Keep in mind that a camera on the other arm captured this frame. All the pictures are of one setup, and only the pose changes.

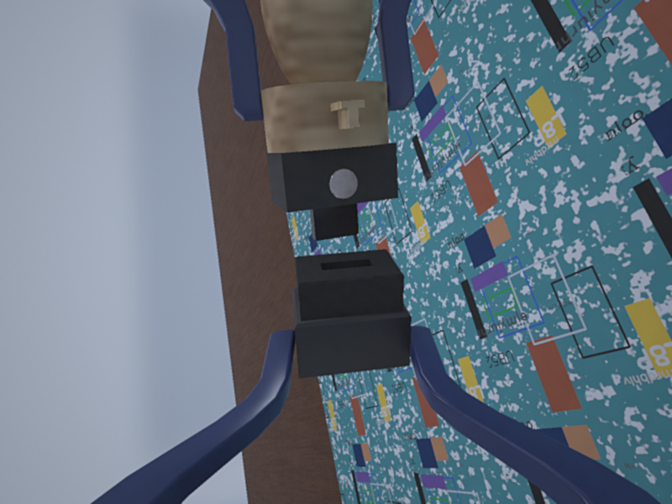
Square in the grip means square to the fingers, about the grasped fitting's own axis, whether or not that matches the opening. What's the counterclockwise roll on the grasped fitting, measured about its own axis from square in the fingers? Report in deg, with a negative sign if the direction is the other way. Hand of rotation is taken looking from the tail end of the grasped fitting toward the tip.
12
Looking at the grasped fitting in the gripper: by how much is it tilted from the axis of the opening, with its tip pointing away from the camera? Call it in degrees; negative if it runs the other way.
-6
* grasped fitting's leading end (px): [335, 236]
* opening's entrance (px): [346, 264]
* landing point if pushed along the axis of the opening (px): [336, 265]

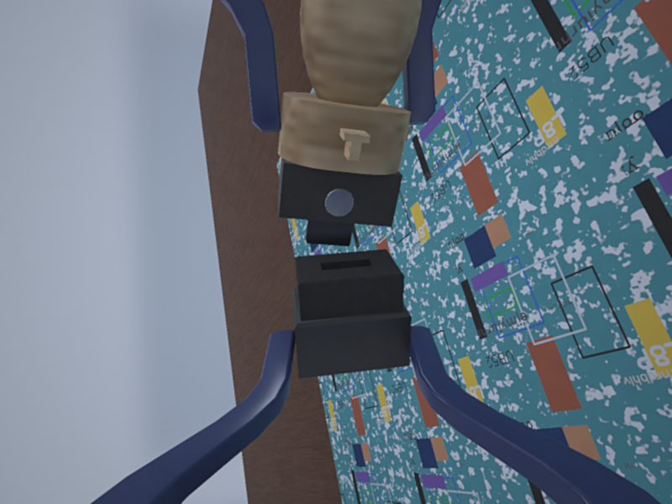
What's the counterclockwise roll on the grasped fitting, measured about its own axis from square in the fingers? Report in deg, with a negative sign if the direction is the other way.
0
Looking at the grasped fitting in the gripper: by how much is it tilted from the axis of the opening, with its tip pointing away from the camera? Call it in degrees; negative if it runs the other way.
3
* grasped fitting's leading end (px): [327, 242]
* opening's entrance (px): [346, 264]
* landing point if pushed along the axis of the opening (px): [328, 260]

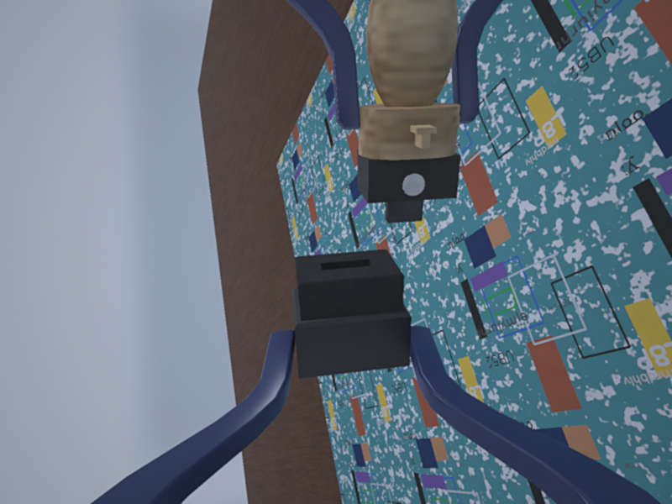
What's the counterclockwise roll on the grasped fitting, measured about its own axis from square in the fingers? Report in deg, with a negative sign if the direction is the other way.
0
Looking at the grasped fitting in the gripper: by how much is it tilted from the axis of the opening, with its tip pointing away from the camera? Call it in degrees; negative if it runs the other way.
1
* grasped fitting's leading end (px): [403, 220]
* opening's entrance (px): [346, 264]
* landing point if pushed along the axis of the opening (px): [403, 225]

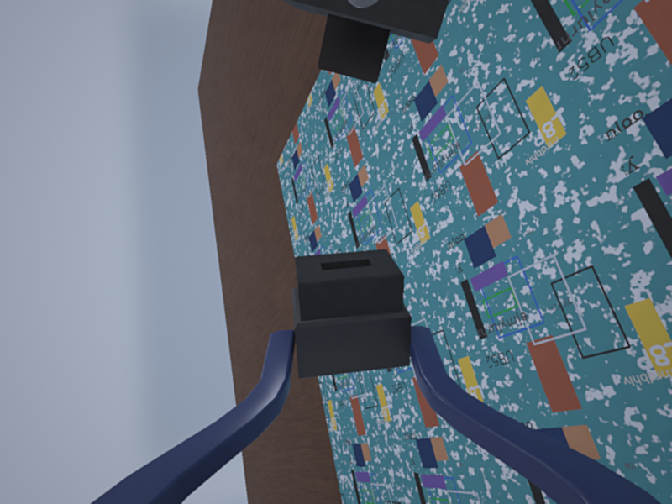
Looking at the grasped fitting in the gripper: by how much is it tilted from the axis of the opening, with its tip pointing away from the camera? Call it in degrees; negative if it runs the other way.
3
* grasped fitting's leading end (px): [347, 76]
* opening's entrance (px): [346, 264]
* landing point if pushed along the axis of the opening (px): [352, 287]

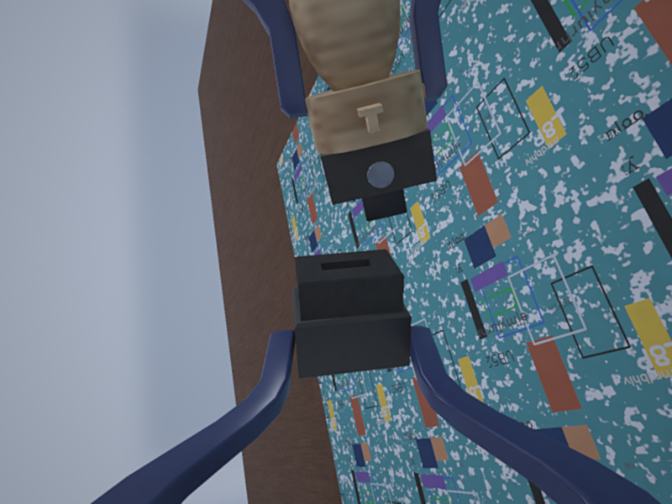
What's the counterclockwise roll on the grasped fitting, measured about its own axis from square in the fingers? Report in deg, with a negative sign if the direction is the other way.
-7
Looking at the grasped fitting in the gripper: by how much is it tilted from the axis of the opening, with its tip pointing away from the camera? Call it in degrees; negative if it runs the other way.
3
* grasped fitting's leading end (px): [386, 215]
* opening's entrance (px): [346, 264]
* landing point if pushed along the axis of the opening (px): [386, 244]
